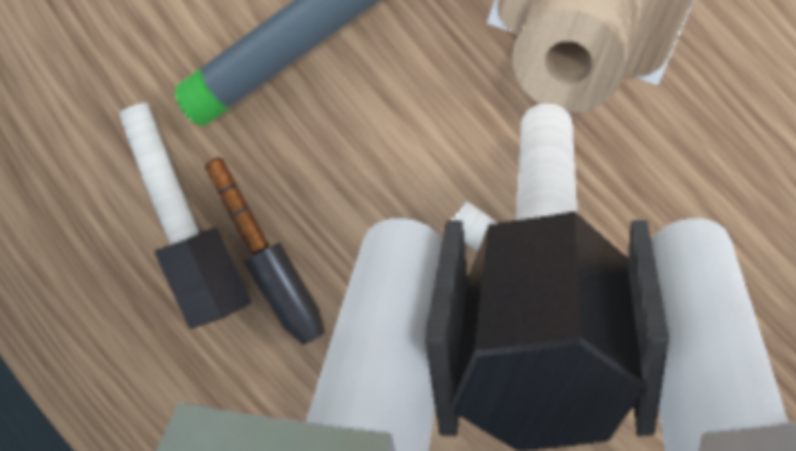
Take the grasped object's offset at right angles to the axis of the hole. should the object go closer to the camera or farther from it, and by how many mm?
closer to the camera, 3.1 mm
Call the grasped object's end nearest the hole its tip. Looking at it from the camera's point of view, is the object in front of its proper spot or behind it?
behind
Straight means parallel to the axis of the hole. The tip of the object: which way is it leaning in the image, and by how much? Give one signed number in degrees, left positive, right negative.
9°
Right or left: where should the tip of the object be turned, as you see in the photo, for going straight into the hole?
right
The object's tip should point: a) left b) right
b
